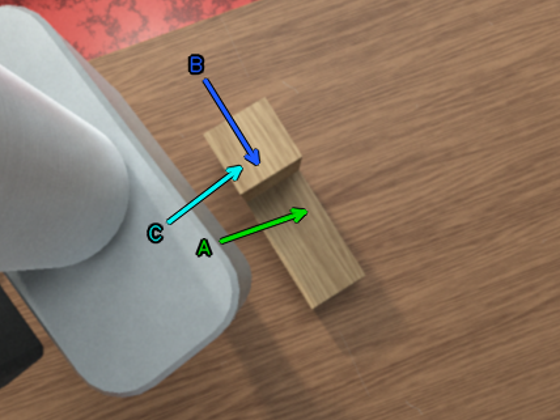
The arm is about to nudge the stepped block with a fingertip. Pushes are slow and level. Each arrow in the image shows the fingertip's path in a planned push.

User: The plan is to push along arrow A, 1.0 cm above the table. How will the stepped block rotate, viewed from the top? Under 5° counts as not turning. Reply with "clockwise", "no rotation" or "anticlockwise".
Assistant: anticlockwise
